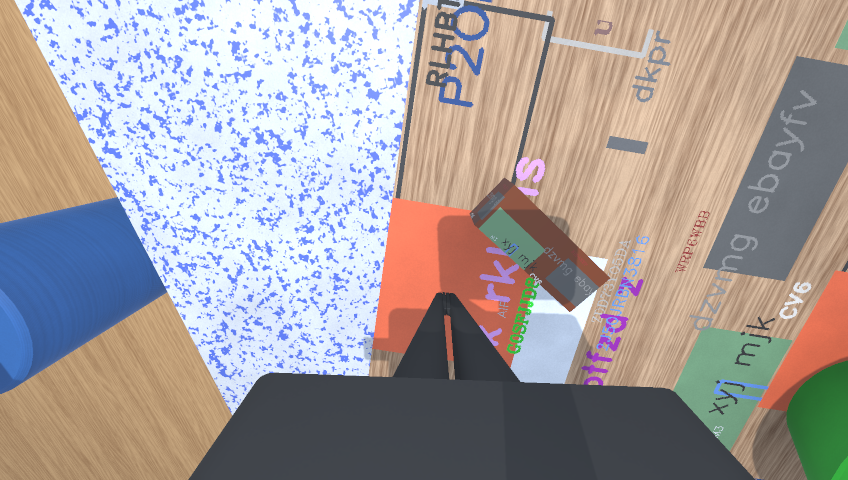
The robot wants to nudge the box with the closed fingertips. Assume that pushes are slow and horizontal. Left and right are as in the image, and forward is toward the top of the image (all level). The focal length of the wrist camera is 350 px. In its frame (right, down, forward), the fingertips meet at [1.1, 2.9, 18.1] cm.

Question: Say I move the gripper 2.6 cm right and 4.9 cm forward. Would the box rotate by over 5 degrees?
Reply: Yes

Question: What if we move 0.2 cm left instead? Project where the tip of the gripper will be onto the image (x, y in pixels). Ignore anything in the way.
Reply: [442, 295]
